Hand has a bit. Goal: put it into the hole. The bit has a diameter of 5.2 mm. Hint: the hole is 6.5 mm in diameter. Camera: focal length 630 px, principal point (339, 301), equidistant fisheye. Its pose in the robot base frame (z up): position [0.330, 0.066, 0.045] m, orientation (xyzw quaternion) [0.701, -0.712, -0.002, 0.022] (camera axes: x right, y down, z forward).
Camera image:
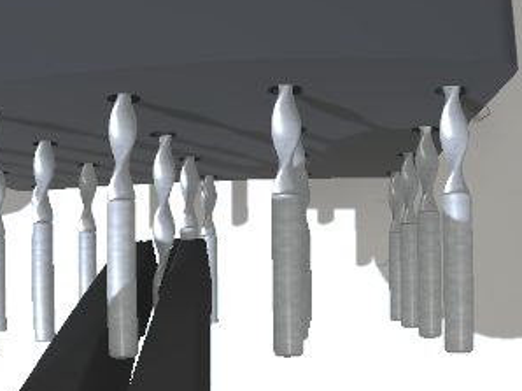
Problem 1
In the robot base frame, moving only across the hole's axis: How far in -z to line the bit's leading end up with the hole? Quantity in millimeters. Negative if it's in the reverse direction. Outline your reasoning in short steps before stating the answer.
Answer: Move right ≈ -0.5 mm, along [0.00, -0.97, -0.25]
Move away from the camera ≈ -2.0 mm, along [0.00, 0.25, -0.97]
z: -0.5 × -0.25 + -2.0 × -0.97 = 2.1 mm
Answer: -2.1

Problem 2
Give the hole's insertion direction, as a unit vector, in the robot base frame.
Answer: [1.00, 0.00, 0.00]

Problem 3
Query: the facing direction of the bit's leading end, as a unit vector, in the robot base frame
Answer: [1.00, 0.00, -0.01]

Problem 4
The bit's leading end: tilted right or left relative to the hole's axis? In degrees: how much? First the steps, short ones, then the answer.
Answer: Leading end at (165, 137)
20 mm back along its center line: (163, 224)
If it were straight, that would be at (164, 224)
The difference has a component of 0.4 px left
At about 4.4 px/mm, that's 0.4 / 4.4 = 0.1 mm
Its back end leans asin(0.1 / 20) = 0° that way
Answer: 0°

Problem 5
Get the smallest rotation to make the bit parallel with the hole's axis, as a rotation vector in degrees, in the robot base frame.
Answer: [0, -1, 0]

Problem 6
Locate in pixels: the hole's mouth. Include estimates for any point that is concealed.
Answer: (163, 134)

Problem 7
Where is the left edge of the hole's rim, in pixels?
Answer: (149, 134)

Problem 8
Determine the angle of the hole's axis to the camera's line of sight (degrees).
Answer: 77

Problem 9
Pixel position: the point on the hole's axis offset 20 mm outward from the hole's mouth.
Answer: (162, 222)

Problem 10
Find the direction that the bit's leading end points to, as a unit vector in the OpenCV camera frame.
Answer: [-0.02, -1.00, -0.02]

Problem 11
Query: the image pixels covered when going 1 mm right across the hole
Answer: 4.4

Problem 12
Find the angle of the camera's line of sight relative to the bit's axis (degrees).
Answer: 76

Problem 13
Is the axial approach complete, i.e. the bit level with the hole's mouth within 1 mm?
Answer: yes

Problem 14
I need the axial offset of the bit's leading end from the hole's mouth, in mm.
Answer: 0.2

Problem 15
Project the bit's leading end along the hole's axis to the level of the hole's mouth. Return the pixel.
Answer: (165, 136)

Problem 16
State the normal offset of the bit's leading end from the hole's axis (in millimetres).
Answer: 2.1
